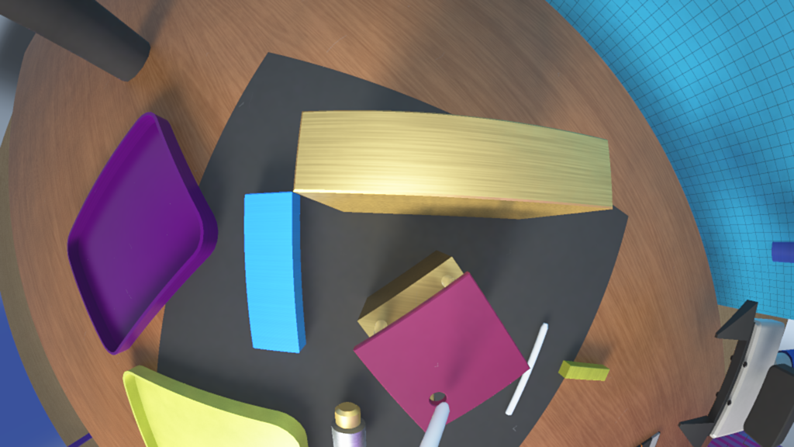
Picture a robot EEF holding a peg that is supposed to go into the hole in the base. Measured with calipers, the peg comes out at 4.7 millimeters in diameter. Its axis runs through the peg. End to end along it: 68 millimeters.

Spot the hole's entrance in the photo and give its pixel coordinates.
(438, 399)
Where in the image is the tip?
(444, 405)
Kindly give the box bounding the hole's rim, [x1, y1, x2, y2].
[429, 392, 446, 406]
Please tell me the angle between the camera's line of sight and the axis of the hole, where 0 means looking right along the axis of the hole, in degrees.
35
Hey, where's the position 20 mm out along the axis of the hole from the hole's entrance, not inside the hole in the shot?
(447, 435)
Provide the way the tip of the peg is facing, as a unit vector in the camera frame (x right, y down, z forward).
[0.33, -0.02, 0.94]
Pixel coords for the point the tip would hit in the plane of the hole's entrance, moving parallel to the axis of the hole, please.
(442, 400)
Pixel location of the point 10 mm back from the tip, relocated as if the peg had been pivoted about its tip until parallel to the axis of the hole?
(449, 422)
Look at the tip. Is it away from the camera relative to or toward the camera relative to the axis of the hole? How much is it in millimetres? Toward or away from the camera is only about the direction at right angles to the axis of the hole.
1 mm away
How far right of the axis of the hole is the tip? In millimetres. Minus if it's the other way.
1
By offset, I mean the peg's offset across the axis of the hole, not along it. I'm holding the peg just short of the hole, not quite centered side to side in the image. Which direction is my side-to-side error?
Rightward.
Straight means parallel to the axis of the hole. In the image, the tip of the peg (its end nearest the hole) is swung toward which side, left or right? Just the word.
right
